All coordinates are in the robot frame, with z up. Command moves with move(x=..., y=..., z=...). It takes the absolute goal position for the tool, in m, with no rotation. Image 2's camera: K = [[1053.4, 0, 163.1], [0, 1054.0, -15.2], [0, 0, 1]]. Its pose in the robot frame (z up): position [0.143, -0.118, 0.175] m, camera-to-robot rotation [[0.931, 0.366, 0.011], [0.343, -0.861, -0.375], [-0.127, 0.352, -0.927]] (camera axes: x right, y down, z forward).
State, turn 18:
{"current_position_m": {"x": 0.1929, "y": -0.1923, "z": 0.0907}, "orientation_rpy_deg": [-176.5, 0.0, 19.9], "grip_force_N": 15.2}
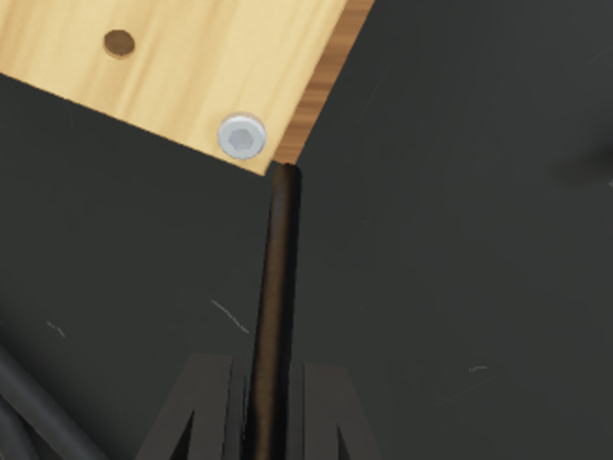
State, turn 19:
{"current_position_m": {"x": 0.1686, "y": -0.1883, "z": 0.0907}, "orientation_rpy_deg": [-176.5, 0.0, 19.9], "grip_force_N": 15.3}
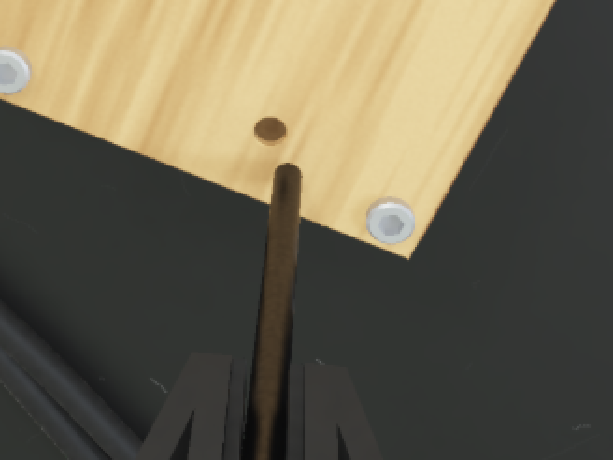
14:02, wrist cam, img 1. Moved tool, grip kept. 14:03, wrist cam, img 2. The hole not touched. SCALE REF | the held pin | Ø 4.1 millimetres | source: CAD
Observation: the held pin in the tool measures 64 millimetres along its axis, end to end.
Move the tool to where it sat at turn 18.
move(x=0.1929, y=-0.1923, z=0.0907)
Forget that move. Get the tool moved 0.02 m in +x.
move(x=0.1886, y=-0.1883, z=0.0907)
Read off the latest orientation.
[-176.5, 0.0, 19.9]
